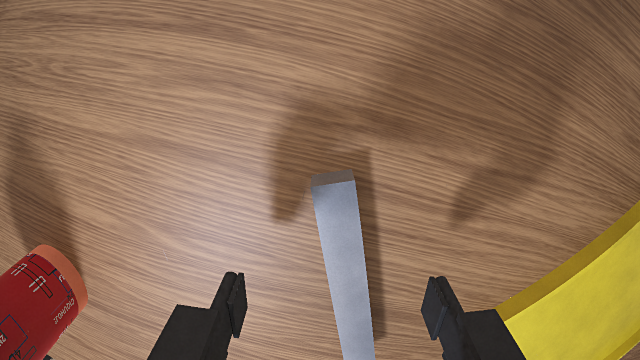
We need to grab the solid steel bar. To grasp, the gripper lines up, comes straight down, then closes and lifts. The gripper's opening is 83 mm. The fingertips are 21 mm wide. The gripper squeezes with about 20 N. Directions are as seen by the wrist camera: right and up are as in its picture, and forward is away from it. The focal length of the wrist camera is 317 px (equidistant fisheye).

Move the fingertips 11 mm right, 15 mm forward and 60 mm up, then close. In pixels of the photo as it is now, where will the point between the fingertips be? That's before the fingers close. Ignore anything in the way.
[359, 163]

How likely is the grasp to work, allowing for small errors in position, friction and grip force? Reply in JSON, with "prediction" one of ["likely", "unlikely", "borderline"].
{"prediction": "borderline"}
